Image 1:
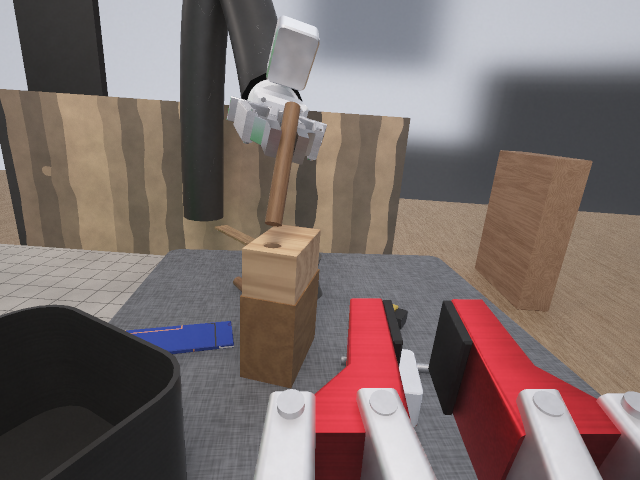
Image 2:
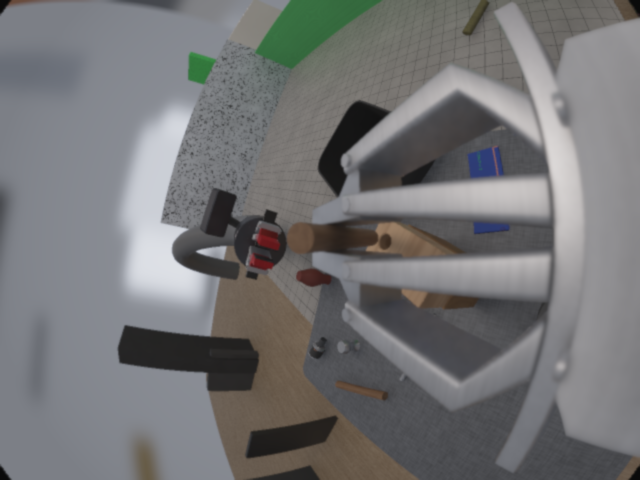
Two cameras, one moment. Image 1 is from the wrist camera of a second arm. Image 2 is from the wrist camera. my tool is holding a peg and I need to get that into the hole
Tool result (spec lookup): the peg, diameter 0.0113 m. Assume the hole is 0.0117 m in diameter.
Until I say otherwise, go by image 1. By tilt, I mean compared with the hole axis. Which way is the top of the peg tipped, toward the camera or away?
away
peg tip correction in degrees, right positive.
7
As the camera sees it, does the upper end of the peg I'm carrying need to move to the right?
No
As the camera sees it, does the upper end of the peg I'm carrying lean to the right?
Yes
